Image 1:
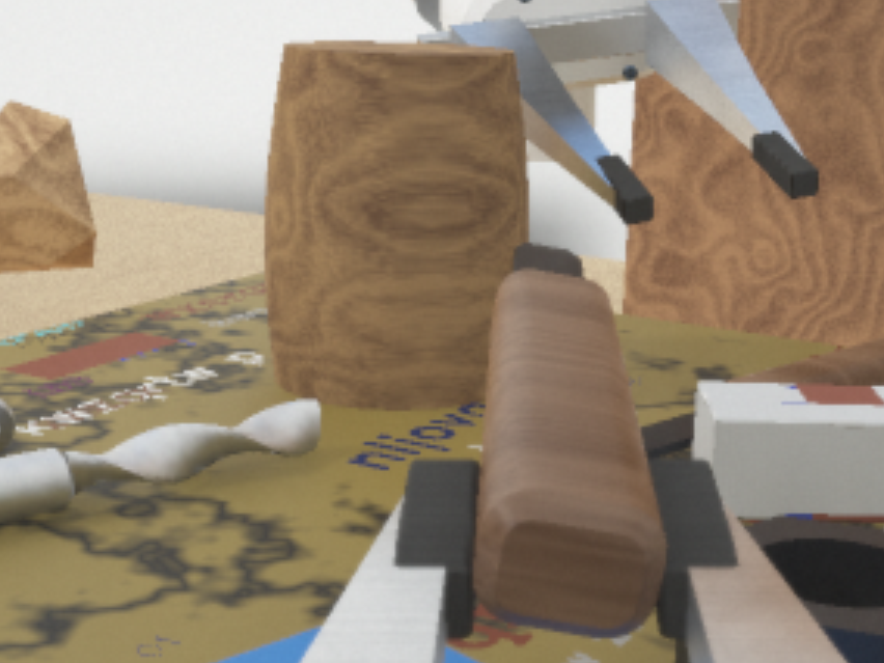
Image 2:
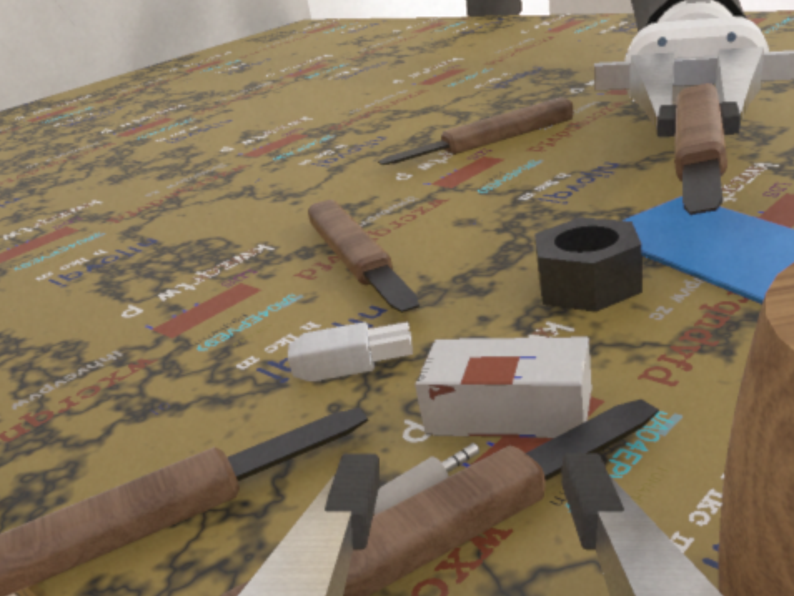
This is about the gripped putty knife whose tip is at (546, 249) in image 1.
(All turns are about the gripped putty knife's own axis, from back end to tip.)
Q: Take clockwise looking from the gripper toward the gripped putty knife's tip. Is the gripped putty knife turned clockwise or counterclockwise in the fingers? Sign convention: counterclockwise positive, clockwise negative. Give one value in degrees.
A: -10.2

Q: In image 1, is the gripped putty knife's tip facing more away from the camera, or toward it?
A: Away

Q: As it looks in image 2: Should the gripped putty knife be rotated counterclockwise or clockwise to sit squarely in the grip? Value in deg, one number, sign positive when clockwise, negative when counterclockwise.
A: 10.2

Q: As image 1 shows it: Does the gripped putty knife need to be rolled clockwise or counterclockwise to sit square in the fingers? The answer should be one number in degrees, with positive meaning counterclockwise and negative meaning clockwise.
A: 10.2

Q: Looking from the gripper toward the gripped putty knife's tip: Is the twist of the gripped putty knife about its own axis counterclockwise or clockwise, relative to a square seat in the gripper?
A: Clockwise
